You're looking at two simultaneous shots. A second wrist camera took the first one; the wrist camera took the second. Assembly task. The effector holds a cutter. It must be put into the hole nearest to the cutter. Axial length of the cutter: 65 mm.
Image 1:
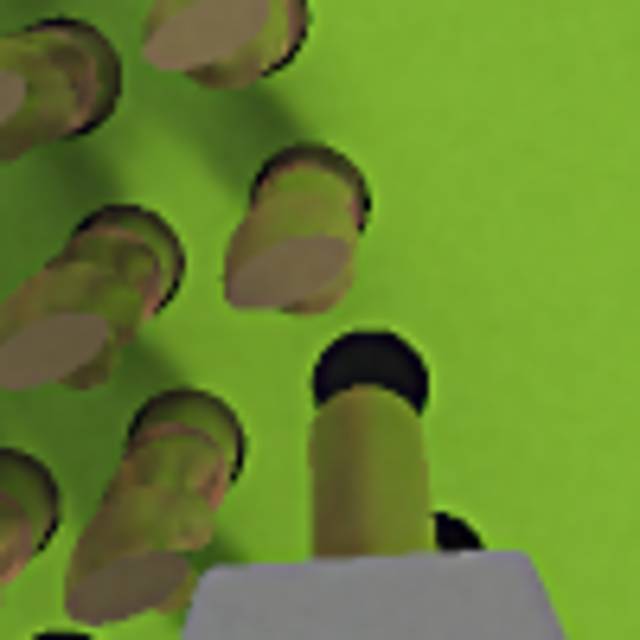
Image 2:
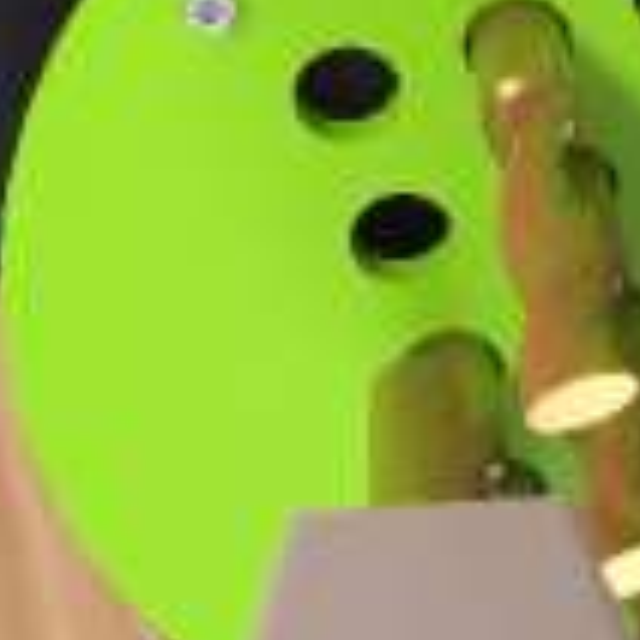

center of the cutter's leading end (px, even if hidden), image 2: (417, 397)
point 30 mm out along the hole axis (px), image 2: (420, 455)
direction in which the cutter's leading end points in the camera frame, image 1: [-0.05, -0.31, 0.95]
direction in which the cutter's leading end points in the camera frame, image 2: [-0.05, -0.31, 0.95]
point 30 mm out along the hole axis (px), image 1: (367, 455)
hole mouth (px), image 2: (402, 238)
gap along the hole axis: 22.8 mm
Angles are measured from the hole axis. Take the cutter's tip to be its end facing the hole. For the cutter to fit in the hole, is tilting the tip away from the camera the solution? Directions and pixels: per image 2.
No
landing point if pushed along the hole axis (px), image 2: (403, 238)
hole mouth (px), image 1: (370, 387)
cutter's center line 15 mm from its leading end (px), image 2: (421, 479)
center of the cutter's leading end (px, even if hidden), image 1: (366, 437)
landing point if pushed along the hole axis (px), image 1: (368, 387)
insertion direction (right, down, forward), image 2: [-0.08, -0.51, 0.86]
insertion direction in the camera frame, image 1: [-0.02, -0.09, 1.00]
